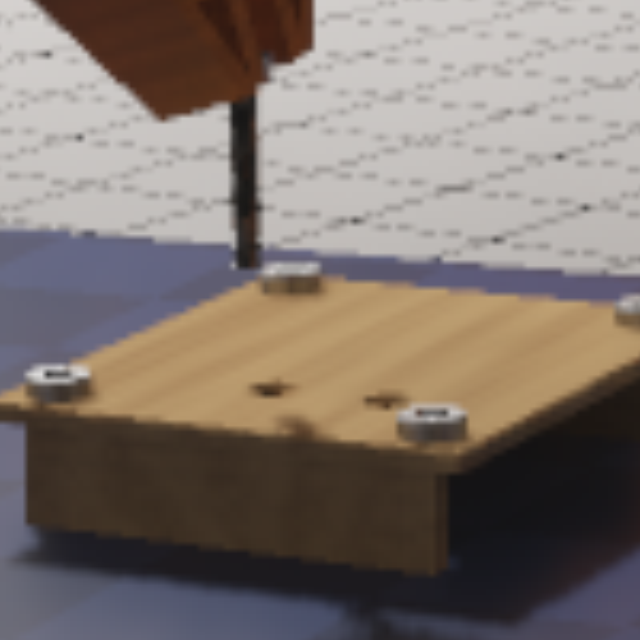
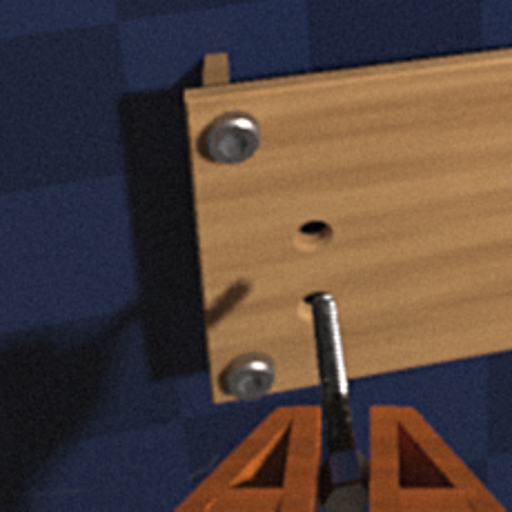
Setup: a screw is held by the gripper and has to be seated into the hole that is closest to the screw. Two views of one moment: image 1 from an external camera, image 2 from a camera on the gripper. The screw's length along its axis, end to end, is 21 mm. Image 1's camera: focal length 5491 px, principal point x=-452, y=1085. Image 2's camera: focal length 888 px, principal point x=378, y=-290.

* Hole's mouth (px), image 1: x=273, y=389
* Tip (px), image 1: x=246, y=266
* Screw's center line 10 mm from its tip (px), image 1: x=244, y=162
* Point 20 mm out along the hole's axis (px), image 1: x=270, y=183
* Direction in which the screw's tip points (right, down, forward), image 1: [0.07, 0.93, 0.36]
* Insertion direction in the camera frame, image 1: [0.06, 0.93, 0.36]
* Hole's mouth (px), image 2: x=313, y=236
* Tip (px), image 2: x=323, y=303
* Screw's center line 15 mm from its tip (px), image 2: x=340, y=439
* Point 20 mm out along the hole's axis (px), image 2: x=332, y=391
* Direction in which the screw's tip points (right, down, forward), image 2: [-0.17, -0.29, 0.94]
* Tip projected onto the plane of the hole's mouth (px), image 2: x=312, y=219
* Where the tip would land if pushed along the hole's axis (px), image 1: x=248, y=386
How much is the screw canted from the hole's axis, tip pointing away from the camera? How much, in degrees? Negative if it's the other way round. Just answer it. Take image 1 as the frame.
-0.2
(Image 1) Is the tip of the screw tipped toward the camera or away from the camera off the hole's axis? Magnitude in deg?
Toward, 0.2°
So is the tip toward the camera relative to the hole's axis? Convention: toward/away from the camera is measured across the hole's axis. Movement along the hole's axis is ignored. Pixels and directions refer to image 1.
No
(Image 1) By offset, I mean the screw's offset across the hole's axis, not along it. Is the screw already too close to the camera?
No
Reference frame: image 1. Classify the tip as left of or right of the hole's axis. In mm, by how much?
Left, 2.4 mm
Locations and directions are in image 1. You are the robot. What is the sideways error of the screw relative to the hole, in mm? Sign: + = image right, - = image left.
-2.4 mm
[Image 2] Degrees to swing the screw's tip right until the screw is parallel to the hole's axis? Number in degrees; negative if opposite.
0.0
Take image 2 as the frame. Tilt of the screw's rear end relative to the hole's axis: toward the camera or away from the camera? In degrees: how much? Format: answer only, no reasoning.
Toward, 0.3°
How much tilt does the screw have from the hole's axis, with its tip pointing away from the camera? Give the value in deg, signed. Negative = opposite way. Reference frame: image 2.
0.3
